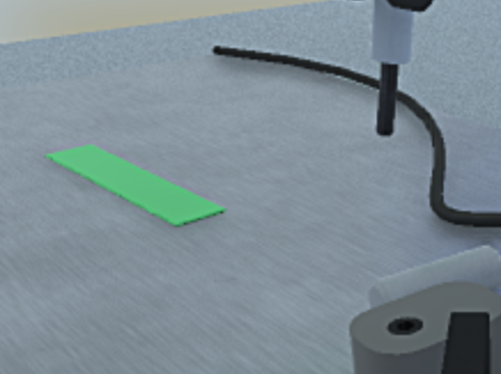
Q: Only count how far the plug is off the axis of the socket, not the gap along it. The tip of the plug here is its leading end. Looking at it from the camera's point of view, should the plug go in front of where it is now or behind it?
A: behind
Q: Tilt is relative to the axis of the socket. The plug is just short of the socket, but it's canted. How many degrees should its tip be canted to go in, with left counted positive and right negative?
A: -9°
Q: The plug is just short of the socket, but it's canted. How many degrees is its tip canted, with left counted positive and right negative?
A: +9°
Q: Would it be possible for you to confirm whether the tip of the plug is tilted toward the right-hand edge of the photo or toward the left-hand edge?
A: It is tilted toward the left-hand edge.
